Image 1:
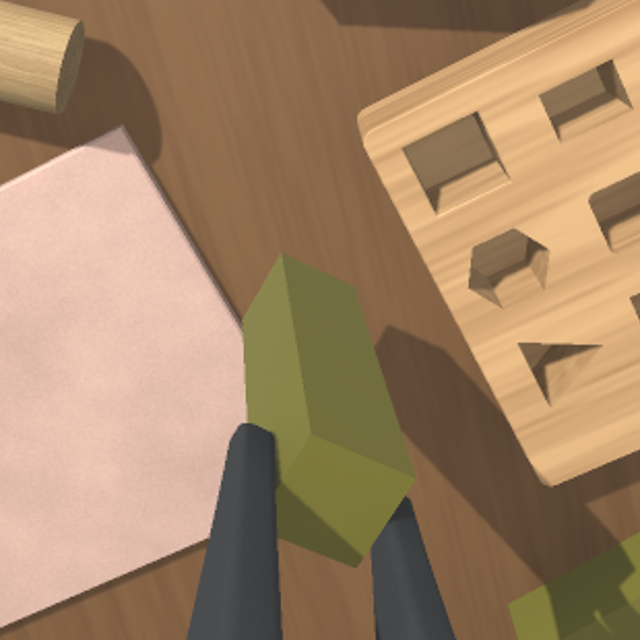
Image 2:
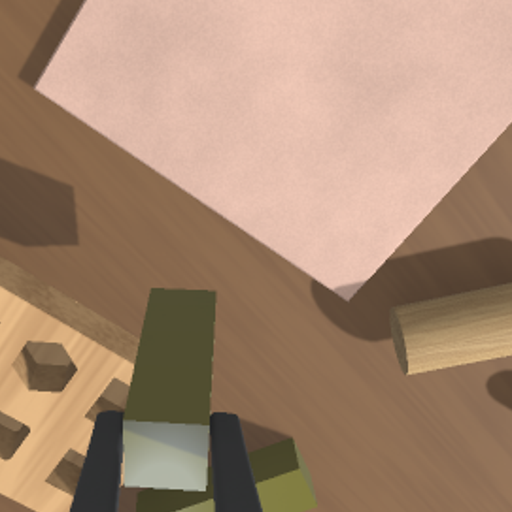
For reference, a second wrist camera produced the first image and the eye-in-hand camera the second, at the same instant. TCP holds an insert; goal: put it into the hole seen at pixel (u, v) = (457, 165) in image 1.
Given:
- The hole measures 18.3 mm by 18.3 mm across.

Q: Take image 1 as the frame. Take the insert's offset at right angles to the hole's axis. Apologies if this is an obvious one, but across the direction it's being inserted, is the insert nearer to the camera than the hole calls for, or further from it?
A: further
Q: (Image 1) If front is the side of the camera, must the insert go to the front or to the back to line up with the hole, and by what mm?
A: To the front, 17 mm.
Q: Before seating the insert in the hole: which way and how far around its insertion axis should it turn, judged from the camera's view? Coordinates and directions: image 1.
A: clockwise 34°
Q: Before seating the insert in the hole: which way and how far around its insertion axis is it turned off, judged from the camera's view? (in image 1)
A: counterclockwise 34°
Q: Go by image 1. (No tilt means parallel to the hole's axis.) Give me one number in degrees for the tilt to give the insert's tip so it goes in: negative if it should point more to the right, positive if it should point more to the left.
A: -4°
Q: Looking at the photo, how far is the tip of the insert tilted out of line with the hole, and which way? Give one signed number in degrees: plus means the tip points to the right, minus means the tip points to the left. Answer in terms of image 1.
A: -4°
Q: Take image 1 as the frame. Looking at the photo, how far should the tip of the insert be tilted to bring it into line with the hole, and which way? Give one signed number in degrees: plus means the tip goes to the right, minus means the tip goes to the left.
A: 4°
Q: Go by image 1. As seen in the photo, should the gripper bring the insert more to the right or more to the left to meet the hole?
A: It should bring it more to the right.
